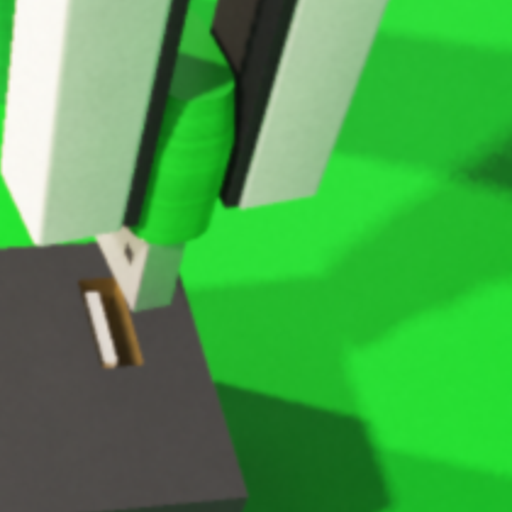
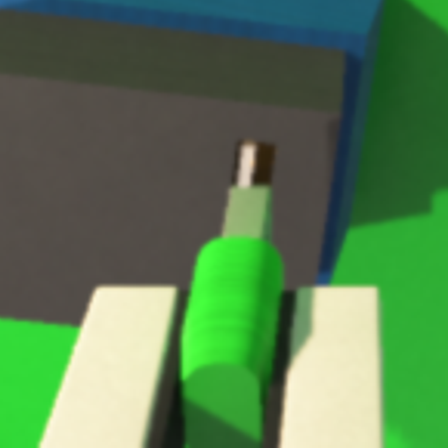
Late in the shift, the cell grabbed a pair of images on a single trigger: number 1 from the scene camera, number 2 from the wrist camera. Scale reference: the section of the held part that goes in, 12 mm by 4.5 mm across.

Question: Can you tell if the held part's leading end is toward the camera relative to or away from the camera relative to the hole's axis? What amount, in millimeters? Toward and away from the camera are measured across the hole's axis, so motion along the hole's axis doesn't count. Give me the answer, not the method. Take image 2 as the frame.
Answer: toward, 0.3 mm
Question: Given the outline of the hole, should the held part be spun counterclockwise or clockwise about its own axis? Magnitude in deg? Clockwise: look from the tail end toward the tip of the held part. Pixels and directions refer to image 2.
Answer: clockwise, 8.2 degrees
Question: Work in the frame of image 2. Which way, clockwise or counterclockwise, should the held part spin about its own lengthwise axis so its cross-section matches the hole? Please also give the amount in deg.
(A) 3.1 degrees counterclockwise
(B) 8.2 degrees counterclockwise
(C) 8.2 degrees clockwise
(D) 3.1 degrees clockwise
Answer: C
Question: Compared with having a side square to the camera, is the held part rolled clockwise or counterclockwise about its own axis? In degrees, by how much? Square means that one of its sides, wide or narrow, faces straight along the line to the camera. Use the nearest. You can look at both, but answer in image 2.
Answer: counterclockwise, 9.3 degrees
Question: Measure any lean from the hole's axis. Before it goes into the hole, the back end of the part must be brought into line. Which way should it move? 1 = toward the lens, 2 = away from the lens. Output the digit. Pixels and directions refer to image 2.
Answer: 2
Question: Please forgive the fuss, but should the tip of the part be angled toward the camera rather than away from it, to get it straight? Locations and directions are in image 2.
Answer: Yes
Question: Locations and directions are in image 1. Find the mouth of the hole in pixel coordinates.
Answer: (110,321)
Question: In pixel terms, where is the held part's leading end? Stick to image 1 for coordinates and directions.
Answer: (131,267)
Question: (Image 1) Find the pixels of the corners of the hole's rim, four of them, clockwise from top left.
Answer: (77,279), (118,276), (143,364), (101,368)
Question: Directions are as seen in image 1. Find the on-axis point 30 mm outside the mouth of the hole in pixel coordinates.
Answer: (161,131)
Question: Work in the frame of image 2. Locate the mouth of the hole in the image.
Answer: (251,184)
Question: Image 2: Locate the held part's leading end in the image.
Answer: (252,229)
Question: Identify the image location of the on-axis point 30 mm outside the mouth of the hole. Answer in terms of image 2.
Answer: (226,361)
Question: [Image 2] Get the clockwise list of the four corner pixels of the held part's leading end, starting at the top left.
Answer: (231,185), (270,185), (273,273), (234,273)
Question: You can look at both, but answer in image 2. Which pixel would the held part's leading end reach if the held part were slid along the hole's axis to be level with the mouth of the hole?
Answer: (258,183)
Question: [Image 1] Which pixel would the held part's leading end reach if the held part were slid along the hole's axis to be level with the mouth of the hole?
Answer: (117,319)
